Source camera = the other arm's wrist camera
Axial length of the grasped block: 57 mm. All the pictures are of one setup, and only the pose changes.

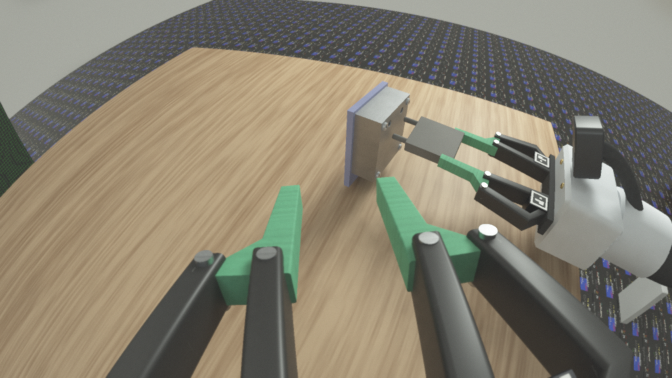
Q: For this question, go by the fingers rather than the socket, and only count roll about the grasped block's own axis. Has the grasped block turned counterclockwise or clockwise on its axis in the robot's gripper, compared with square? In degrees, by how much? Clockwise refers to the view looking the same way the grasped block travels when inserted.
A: counterclockwise, 9°
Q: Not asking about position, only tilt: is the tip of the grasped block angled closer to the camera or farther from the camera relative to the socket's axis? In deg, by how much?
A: closer, 1°
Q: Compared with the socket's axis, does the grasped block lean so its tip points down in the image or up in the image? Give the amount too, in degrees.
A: 0°
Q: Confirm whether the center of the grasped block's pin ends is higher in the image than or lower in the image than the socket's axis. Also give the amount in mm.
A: lower, 7.9 mm
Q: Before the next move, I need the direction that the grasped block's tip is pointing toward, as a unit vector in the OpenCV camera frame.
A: [-0.85, -0.39, 0.34]
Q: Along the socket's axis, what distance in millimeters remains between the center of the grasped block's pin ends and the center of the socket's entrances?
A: 1.8 mm

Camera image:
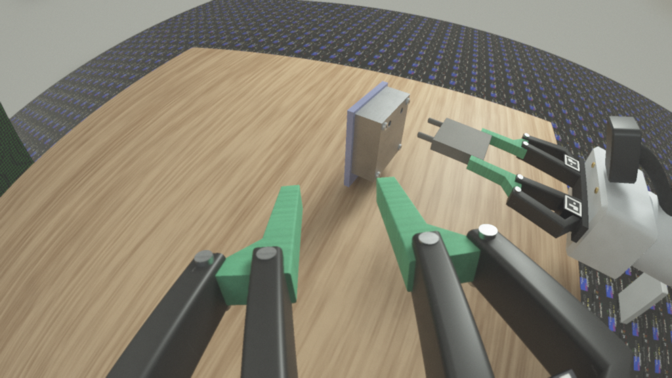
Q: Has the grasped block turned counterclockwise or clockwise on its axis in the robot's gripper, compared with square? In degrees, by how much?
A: 0°
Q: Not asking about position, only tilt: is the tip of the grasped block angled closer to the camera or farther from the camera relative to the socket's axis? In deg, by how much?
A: 0°
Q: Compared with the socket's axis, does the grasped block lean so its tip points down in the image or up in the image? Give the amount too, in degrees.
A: 0°
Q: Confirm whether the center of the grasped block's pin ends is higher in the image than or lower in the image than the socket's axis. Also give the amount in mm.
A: 0.0 mm
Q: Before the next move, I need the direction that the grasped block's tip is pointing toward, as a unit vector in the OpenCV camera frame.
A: [-0.84, -0.39, 0.36]
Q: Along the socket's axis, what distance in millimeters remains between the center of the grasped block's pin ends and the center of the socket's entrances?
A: 25.4 mm

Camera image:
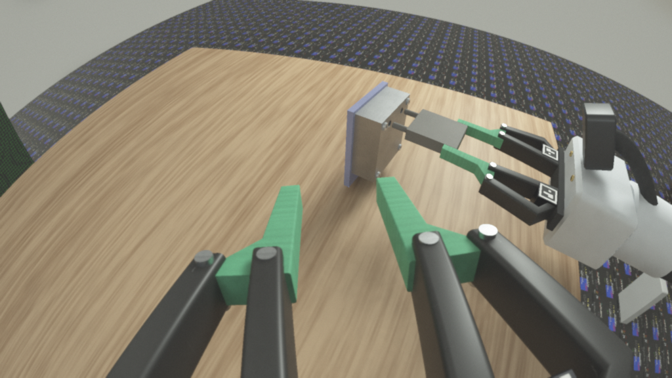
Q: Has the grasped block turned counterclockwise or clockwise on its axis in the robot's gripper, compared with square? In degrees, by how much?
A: 0°
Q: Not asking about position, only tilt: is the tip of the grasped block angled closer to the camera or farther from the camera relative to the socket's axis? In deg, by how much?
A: 0°
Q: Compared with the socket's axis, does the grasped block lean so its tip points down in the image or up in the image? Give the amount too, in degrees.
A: 0°
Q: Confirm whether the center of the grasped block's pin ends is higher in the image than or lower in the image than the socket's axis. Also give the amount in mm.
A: 0.0 mm
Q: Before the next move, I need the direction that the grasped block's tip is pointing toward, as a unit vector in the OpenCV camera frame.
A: [-0.84, -0.40, 0.36]
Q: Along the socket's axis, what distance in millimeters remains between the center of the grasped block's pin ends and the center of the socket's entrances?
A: 2.8 mm

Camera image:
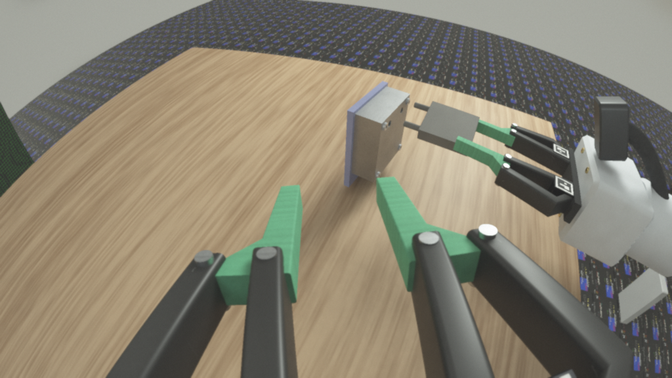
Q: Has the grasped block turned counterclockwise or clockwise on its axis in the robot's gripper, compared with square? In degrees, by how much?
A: counterclockwise, 17°
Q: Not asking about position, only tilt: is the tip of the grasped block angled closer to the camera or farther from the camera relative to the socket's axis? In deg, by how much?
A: closer, 3°
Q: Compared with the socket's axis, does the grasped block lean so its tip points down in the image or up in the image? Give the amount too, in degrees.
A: down, 2°
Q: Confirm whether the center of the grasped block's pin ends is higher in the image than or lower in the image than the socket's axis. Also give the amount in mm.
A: higher, 6.3 mm
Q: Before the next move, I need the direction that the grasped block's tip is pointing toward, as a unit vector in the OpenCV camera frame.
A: [-0.88, -0.36, 0.32]
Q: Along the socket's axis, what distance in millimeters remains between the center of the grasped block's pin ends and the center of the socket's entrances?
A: 11.4 mm

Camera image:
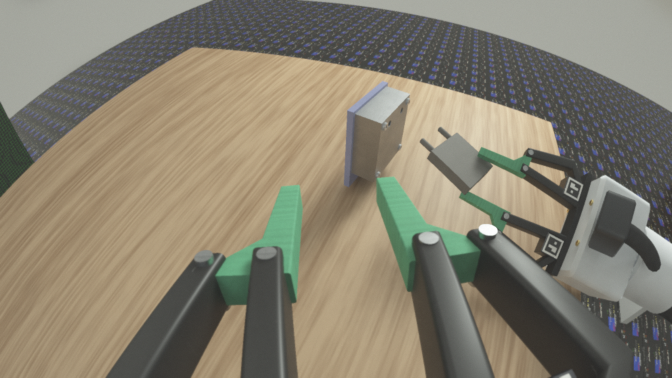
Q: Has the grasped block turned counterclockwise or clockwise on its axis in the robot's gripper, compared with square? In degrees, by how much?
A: clockwise, 31°
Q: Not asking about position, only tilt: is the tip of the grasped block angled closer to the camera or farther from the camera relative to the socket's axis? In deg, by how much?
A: farther, 7°
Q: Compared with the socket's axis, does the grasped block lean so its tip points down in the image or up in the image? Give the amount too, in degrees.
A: up, 20°
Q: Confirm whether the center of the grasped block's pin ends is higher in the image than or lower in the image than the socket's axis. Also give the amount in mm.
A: lower, 3.6 mm
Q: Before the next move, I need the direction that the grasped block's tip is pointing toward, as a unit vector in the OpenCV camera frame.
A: [-0.63, -0.69, 0.34]
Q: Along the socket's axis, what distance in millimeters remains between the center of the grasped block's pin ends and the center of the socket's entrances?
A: 32.7 mm

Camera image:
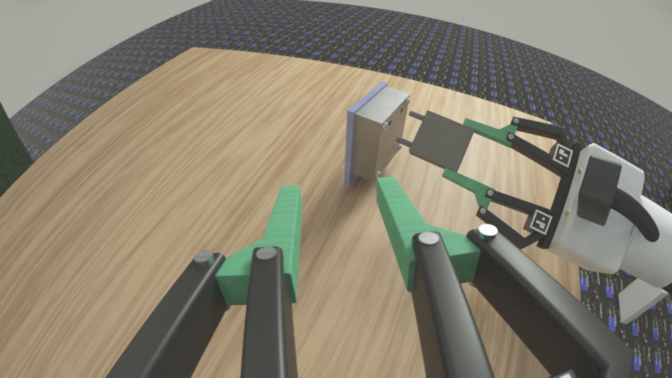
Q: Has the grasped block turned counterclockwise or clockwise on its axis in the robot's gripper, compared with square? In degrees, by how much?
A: clockwise, 2°
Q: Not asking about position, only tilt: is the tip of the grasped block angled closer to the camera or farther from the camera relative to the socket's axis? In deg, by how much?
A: closer, 1°
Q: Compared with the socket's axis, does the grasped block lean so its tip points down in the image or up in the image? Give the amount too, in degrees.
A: up, 1°
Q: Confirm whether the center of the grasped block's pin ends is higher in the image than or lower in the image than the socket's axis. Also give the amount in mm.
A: lower, 5.1 mm
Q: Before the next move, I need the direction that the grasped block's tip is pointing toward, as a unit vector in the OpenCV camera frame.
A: [-0.84, -0.42, 0.34]
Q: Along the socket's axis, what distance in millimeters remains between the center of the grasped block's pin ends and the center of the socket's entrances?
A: 9.6 mm

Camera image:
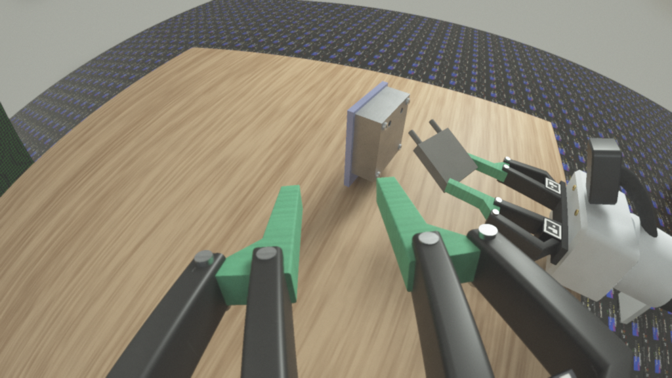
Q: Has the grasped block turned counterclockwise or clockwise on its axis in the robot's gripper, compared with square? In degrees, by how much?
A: counterclockwise, 17°
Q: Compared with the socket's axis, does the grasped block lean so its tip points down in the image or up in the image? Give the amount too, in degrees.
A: up, 31°
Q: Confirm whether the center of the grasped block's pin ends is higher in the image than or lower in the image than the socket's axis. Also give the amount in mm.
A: higher, 0.2 mm
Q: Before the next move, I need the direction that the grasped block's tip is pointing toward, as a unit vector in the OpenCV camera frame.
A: [-0.55, -0.81, 0.21]
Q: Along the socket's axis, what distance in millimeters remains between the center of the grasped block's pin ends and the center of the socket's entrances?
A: 23.1 mm
